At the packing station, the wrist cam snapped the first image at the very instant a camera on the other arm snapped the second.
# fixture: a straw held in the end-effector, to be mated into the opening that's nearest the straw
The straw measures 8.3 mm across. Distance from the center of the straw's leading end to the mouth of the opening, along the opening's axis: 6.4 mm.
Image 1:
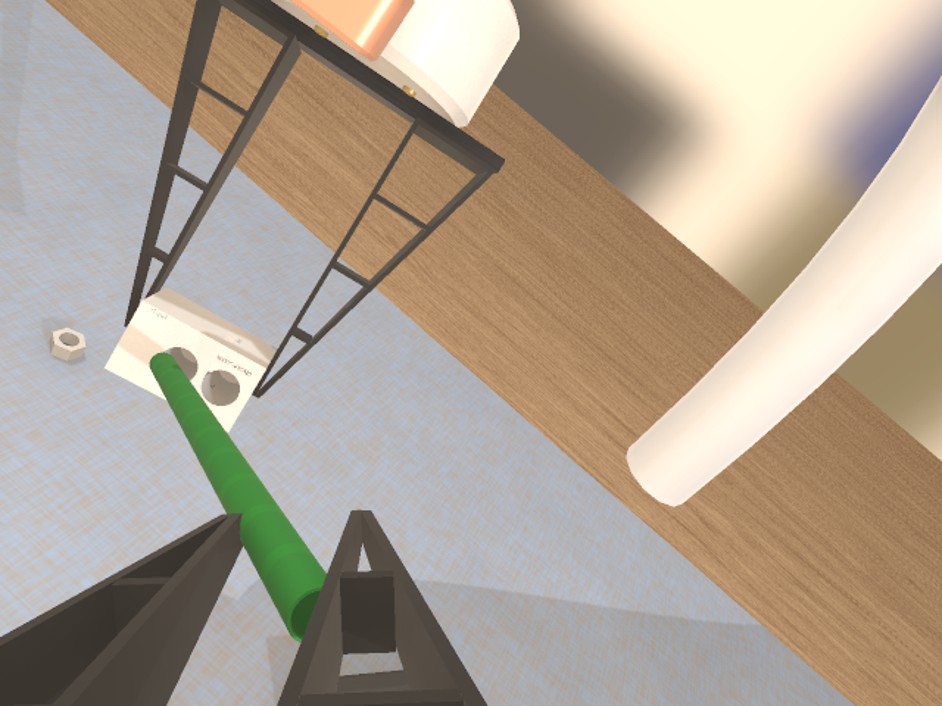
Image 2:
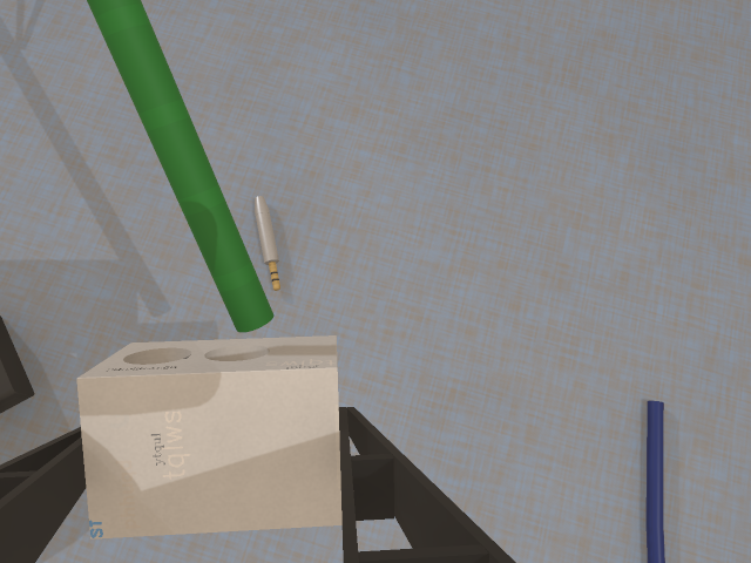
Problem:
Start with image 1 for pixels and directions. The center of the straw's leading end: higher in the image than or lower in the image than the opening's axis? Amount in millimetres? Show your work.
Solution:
Tip at (162, 364), opening at (178, 365)
Gap along the axis ≈ 6.4 mm
Pushed straight in, it lands at (167, 359)
Its miss has a component of 6.1 px toward the top of the picture
Scale that way ≈ 2.78 px/mm
Offset = 6.1 / 2.78 = 2.2 mm
Answer: 2.2 mm higher

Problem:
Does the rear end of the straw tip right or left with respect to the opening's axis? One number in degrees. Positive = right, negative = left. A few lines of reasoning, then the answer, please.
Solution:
Tip at (162, 364)
50 mm back along its center line: (184, 400)
If it were straight, that would be at (111, 410)
The difference has a component of 70.1 px right
At about 3.79 px/mm, that's 70.1 / 3.79 = 18.5 mm
Its rear end leans asin(18.5 / 50) = 22° that way, so its tip points left
Answer: +22

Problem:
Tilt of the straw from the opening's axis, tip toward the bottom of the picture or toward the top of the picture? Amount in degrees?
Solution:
1° down
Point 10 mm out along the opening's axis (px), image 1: (170, 373)
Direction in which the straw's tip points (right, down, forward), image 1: [-0.48, -0.18, 0.86]
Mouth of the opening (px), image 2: (237, 352)
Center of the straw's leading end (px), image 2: (255, 322)
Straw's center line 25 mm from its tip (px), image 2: (206, 210)
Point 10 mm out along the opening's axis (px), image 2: (235, 305)
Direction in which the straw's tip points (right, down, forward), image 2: [0.31, 0.89, 0.34]
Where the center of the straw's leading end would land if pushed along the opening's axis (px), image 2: (256, 352)
